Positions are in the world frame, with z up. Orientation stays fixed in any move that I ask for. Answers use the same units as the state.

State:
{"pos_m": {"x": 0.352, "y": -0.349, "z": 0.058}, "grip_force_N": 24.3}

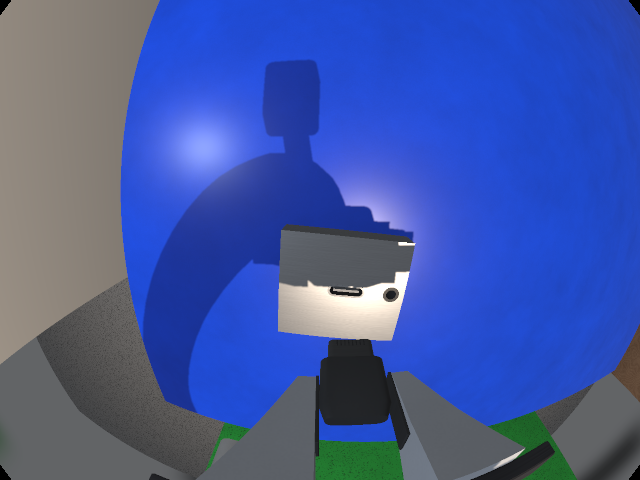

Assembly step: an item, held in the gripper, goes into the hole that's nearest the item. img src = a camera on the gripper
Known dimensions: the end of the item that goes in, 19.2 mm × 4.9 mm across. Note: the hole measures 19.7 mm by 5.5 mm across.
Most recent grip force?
24.3 N
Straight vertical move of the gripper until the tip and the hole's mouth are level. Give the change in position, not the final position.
{"x": 0.000, "y": 0.000, "z": -0.042}
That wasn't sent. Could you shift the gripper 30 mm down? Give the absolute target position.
{"x": 0.352, "y": -0.349, "z": 0.028}
